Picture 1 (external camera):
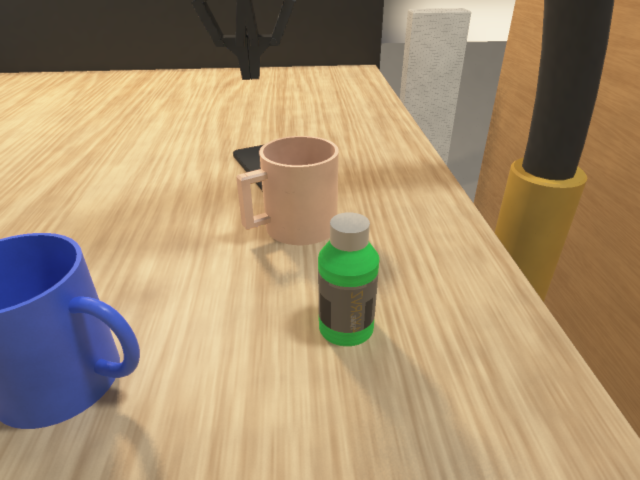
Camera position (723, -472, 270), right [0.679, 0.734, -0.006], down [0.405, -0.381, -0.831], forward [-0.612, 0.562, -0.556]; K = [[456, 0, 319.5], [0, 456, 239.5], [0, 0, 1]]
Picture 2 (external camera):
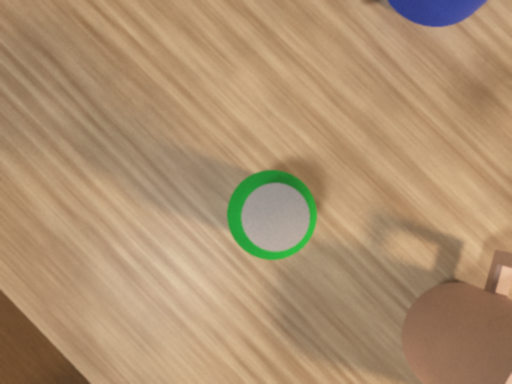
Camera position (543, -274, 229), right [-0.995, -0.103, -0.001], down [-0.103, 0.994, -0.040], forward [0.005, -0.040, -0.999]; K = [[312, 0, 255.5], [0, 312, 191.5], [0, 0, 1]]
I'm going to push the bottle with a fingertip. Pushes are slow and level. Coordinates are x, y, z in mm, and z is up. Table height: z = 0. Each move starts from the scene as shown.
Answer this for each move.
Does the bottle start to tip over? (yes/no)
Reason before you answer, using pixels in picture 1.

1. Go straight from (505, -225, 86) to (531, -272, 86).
Center of mass: (347, 285)
Path: (361, 204) to (343, 239)
The push is 86 mm up, and the edge of the base is 23 mm past the center of mass.
Tipping takes table friction over about 0.3, and most tables have more.
Answer: yes

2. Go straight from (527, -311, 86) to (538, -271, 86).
Center of mass: (347, 285)
Path: (299, 258) to (351, 242)
The push is 86 mm up, and the edge of the base is 23 mm past the center of mass.
Tipping takes table friction over about 0.3, and most tables have more.
Answer: yes
